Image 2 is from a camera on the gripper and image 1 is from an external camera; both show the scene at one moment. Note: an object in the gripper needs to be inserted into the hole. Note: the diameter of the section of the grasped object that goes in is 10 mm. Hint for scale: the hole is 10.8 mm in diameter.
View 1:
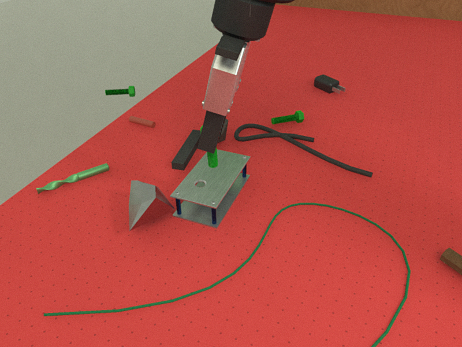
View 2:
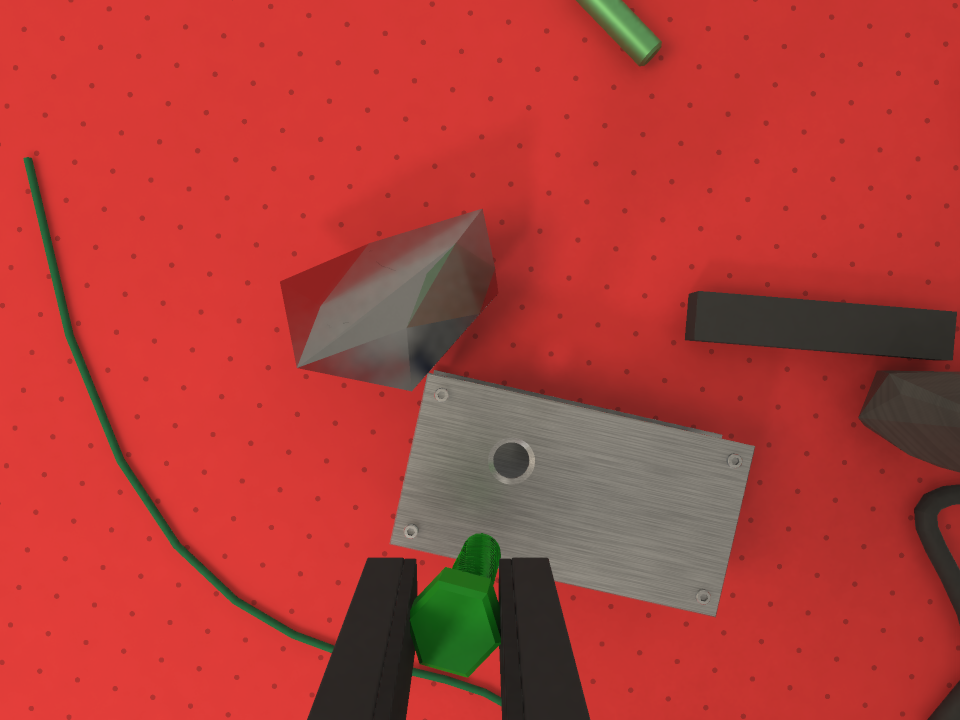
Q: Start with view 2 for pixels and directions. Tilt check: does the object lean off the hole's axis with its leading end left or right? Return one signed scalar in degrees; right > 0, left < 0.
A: 6.4
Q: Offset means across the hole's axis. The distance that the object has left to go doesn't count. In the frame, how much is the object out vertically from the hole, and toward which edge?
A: 17.4 mm, toward the bottom edge
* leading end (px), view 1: (213, 165)
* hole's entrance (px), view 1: (200, 183)
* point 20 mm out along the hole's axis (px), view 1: (199, 168)
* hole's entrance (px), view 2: (511, 461)
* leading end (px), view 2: (481, 552)
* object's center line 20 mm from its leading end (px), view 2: (471, 579)
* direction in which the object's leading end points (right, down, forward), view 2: [0.11, -0.01, 0.99]
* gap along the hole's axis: 31.9 mm
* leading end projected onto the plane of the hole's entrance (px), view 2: (481, 519)
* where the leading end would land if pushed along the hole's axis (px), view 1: (214, 190)
